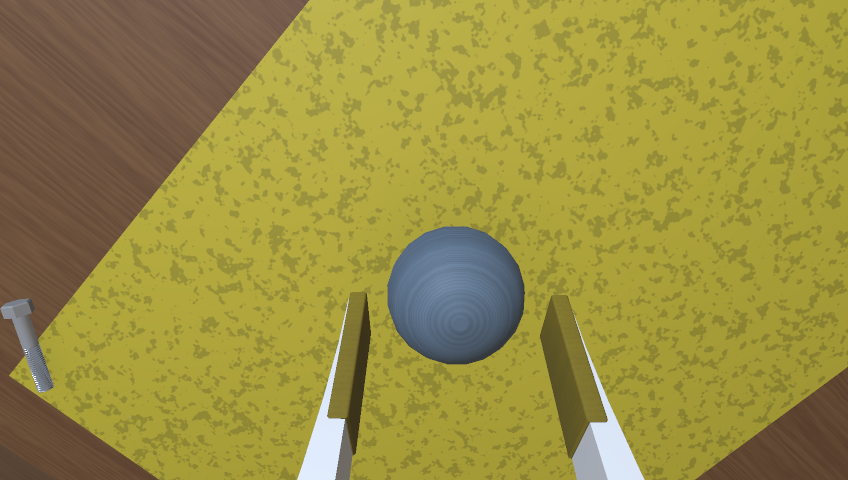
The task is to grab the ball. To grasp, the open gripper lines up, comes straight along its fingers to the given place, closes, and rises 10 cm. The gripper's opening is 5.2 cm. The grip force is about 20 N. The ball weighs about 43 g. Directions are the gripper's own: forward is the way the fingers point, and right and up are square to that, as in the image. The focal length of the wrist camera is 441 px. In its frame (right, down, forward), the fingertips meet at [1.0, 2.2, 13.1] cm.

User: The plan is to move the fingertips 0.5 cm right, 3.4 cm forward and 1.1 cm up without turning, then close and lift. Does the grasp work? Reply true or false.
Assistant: false

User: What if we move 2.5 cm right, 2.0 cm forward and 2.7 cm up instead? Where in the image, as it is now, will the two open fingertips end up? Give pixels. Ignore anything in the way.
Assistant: [456, 200] and [634, 202]

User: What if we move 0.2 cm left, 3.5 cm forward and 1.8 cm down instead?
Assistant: [376, 274] and [512, 276]

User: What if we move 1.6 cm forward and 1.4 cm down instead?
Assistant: [376, 304] and [528, 307]

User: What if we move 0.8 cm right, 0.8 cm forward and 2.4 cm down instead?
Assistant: [399, 341] and [550, 343]

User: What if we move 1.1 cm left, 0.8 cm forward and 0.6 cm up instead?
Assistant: [332, 279] and [505, 281]

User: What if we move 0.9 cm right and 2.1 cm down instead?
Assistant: [399, 355] and [559, 357]
